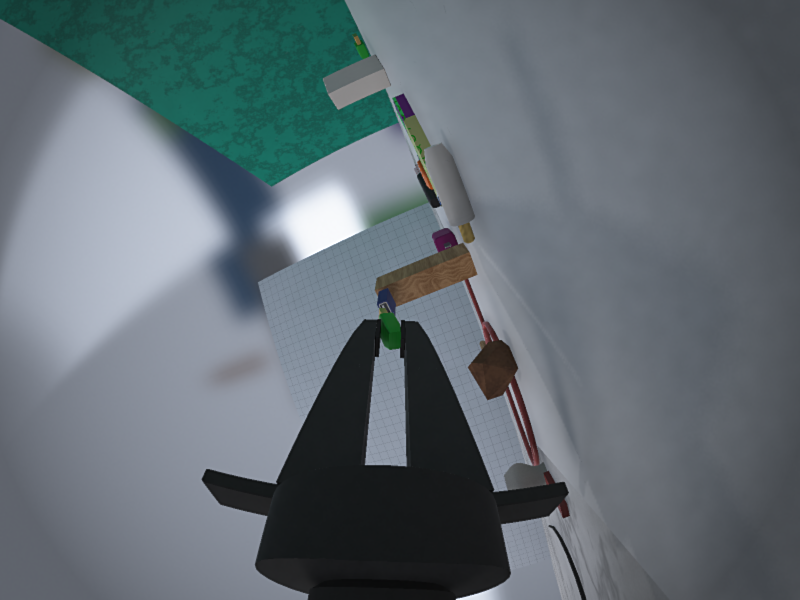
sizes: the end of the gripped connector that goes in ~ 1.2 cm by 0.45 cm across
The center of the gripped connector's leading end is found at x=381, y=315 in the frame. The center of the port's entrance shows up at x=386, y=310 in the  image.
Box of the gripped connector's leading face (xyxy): [378, 307, 385, 323]
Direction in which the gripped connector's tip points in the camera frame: [-0.29, -0.41, 0.87]
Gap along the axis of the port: 10.4 mm
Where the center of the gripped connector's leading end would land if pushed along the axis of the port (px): x=382, y=308
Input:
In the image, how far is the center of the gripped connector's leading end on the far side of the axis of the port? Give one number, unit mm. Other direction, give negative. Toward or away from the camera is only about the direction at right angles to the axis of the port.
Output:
-1.6
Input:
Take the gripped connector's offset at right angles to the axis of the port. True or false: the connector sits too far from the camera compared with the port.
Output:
False
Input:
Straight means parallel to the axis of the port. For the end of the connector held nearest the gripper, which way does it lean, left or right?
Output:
right
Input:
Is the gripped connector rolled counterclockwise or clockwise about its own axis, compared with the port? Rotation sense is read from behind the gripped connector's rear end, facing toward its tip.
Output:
Clockwise
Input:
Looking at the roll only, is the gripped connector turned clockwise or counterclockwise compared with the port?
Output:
Clockwise
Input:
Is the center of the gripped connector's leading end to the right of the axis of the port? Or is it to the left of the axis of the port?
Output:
Left
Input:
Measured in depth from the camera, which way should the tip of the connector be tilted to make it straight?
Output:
Toward the camera
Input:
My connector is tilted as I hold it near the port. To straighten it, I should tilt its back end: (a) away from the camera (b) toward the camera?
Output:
a
